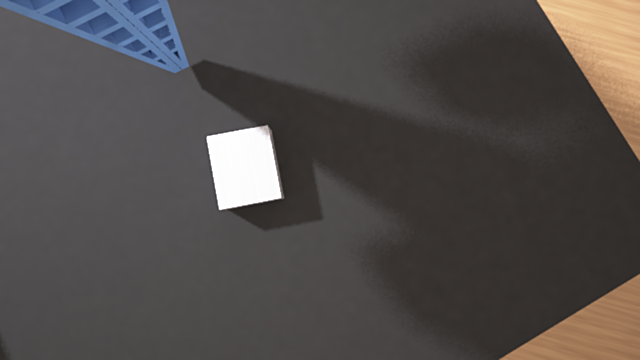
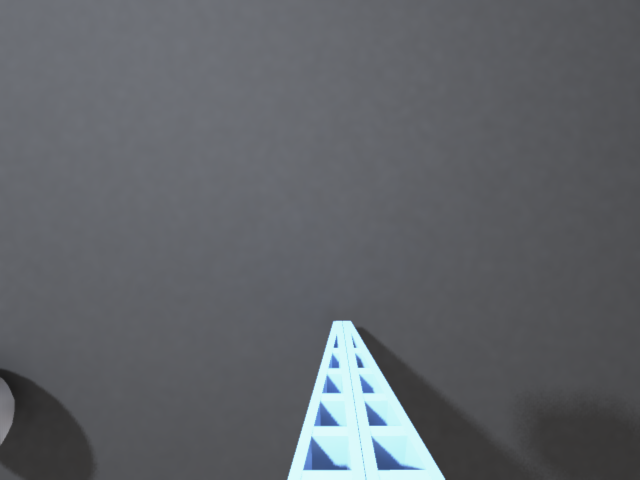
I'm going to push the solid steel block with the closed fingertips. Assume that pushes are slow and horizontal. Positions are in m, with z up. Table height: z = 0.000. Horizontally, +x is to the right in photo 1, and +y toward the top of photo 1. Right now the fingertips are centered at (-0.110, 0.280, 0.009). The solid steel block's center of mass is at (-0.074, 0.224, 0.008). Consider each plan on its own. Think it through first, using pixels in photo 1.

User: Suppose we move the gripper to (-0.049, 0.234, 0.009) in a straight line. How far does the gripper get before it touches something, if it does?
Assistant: Path of the gripper's tip: (176, 58) to (295, 150)
Height above the table: 0.009 m to 0.009 m
After 0.048 m, a finger hits the solid steel block at (245, 129).
Answer: About 0.048 m

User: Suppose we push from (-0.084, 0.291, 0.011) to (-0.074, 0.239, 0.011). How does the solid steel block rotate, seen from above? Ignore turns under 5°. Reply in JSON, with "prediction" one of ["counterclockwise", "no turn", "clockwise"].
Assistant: Center of mass: (246, 168)
Path: (225, 35) to (244, 139)
Looking along the push, its line passes 0.002 m left of the center of mass.
That leaves almost no lever to turn it.
Answer: {"prediction": "no turn"}
